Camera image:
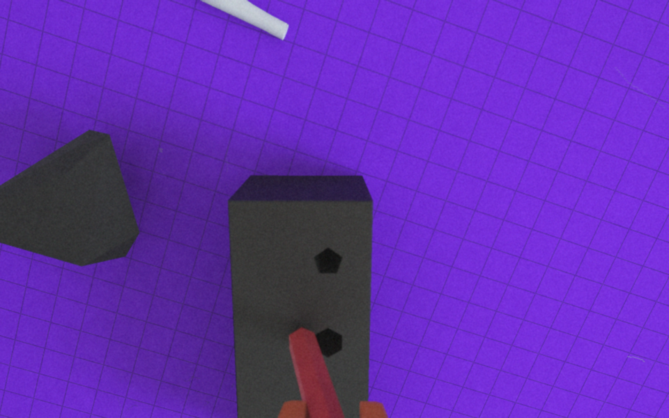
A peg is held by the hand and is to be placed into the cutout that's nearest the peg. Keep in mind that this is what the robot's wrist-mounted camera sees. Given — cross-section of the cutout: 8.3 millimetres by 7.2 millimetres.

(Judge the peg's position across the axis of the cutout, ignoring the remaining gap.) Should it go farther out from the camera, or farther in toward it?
Farther out from the camera, 1.7 mm.
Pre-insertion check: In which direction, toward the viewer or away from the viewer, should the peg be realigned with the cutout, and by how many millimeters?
Away from the viewer, 1.7 mm
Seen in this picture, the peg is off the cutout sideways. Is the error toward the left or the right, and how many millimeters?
Toward the left, 6.7 mm
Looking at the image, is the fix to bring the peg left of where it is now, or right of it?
The fix is to bring it right.
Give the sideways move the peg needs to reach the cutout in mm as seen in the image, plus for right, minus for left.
+6.7 mm
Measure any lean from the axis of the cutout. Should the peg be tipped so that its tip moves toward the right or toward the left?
Its tip should move toward the right.
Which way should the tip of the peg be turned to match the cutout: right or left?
Right
